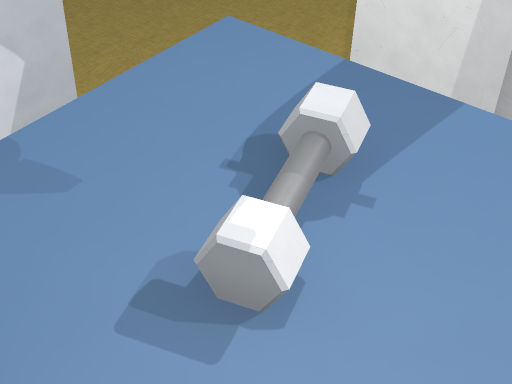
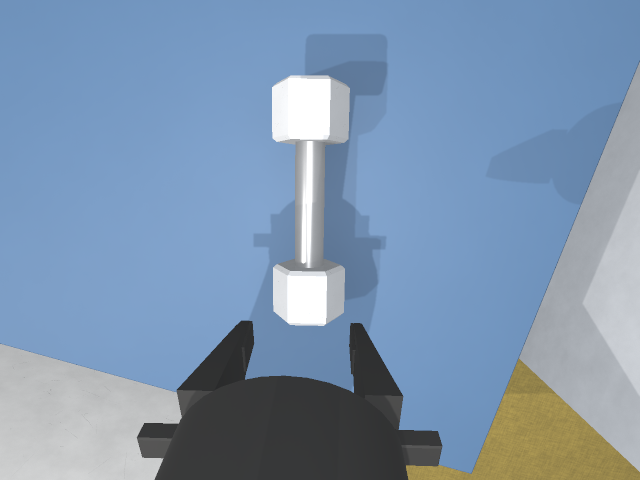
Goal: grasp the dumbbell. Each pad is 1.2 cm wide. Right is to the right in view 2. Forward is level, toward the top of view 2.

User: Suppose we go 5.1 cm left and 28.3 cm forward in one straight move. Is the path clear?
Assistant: Yes
